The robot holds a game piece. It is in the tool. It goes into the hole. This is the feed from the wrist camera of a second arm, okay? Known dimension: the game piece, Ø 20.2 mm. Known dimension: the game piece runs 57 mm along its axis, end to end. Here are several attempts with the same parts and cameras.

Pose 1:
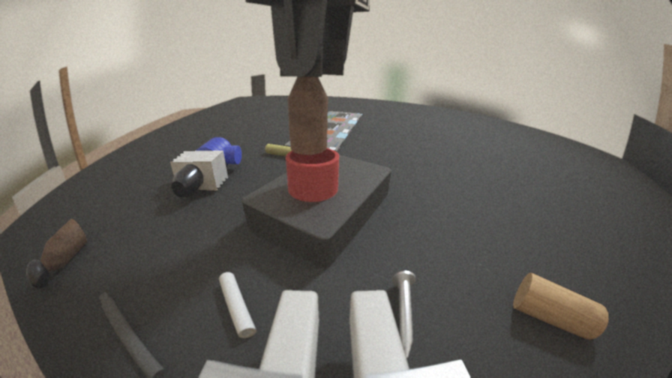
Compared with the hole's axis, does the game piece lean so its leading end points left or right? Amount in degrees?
Right, 1°

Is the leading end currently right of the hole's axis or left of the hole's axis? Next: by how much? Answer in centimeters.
Left, 0.19 cm

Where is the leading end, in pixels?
(308, 147)

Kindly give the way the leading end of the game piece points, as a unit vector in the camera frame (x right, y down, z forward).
[-0.02, 0.83, 0.56]

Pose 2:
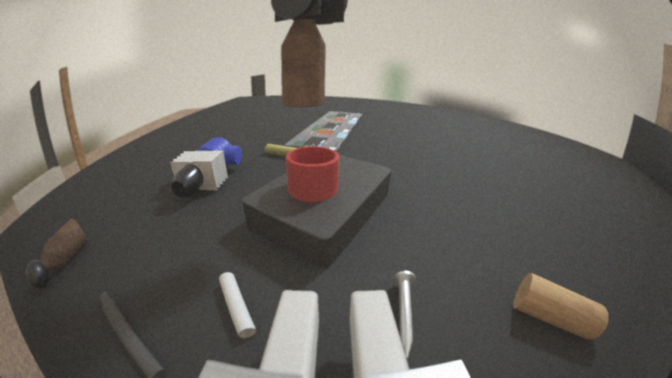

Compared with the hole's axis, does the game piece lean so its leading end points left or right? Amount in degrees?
0°

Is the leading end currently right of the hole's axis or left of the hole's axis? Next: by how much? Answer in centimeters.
Left, 0.43 cm

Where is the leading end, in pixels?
(303, 103)

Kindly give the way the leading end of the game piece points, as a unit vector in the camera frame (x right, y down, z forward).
[-0.03, 0.87, 0.49]

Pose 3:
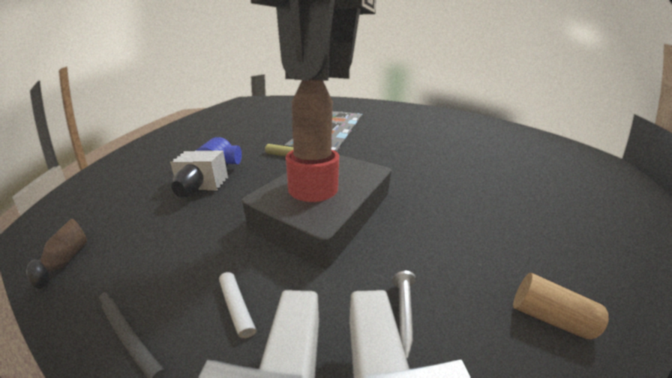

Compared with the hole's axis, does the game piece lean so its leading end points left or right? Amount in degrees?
0°

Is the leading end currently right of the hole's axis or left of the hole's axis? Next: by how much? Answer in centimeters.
0.00 cm

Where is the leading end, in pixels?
(312, 153)

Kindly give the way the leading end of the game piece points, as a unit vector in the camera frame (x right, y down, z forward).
[-0.03, 0.87, 0.50]

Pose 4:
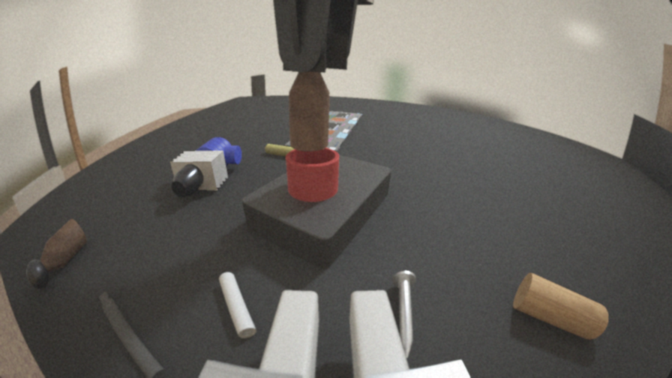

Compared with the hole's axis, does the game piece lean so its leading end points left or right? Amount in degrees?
0°

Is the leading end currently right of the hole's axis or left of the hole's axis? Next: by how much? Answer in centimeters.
Left, 0.16 cm

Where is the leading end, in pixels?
(309, 144)

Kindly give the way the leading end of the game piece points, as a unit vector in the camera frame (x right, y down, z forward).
[-0.03, 0.87, 0.49]

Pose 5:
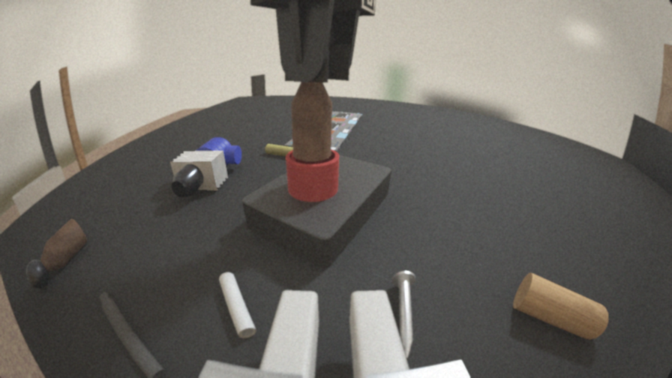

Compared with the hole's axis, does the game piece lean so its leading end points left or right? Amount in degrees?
0°

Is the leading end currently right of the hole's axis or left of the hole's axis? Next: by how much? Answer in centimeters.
Left, 0.02 cm

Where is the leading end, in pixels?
(312, 154)

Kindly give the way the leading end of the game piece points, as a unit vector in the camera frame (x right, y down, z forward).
[-0.03, 0.87, 0.50]

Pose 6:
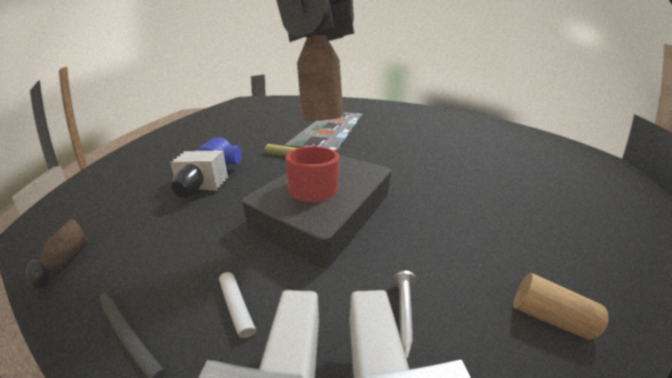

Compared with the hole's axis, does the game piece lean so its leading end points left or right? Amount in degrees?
Right, 5°

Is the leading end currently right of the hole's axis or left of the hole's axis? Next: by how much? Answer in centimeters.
Right, 0.51 cm

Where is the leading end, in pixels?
(322, 117)

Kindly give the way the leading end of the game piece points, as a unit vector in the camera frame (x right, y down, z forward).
[0.07, 0.90, 0.42]

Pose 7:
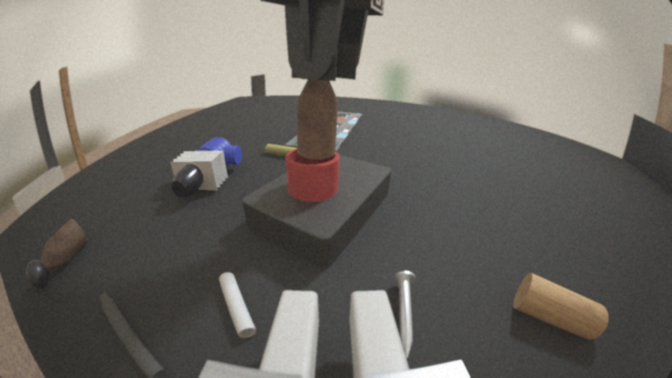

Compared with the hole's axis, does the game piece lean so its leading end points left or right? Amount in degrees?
Left, 1°

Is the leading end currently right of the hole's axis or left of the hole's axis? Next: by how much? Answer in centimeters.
Right, 0.20 cm

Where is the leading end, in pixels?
(316, 152)

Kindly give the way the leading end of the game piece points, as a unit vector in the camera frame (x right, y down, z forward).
[-0.05, 0.86, 0.50]

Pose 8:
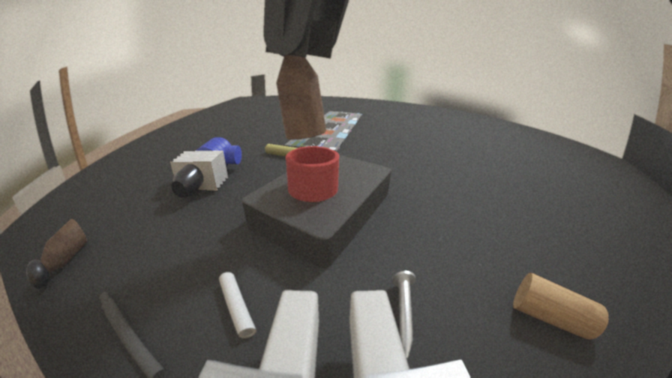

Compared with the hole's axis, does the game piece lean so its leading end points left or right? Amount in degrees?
Right, 9°

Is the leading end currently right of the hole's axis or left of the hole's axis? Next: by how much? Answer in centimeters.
Left, 0.30 cm

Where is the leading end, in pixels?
(306, 134)

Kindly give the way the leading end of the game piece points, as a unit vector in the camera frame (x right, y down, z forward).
[0.13, 0.90, 0.42]
